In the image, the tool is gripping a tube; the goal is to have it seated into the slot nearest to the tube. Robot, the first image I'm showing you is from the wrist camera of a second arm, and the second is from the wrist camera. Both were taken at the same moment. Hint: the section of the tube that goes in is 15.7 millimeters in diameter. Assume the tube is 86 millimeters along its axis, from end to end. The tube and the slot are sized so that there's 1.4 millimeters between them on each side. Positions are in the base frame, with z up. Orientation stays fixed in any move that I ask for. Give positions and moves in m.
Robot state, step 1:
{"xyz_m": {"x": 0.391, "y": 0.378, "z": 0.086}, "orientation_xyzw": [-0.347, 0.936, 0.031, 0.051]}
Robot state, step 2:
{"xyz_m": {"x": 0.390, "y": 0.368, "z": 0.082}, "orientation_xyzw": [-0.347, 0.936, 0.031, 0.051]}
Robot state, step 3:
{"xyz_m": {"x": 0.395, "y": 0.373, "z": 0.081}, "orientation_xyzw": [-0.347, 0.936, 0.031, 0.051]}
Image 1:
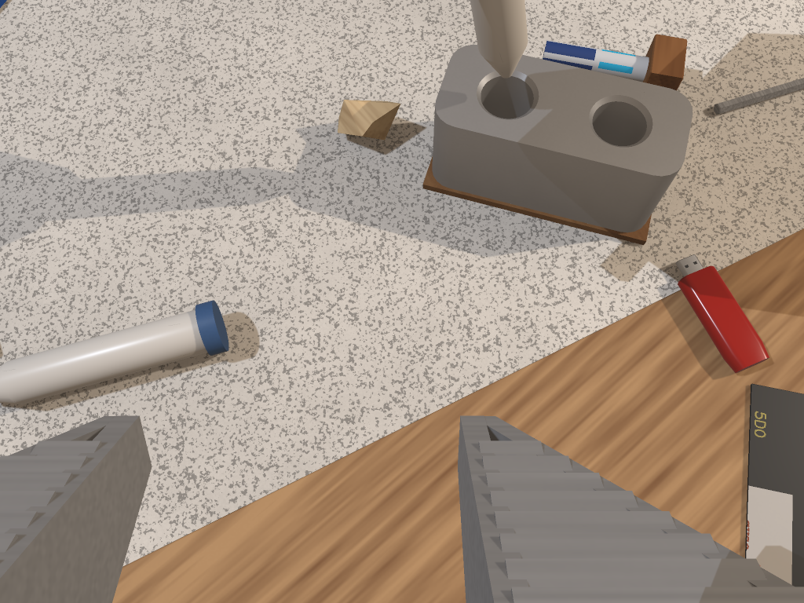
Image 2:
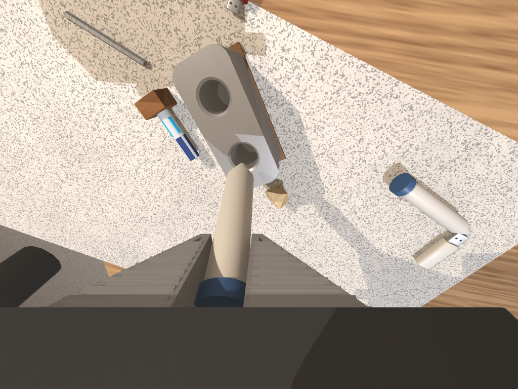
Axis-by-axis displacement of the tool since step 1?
{"x": 0.004, "y": -0.005, "z": -0.005}

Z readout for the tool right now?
0.081
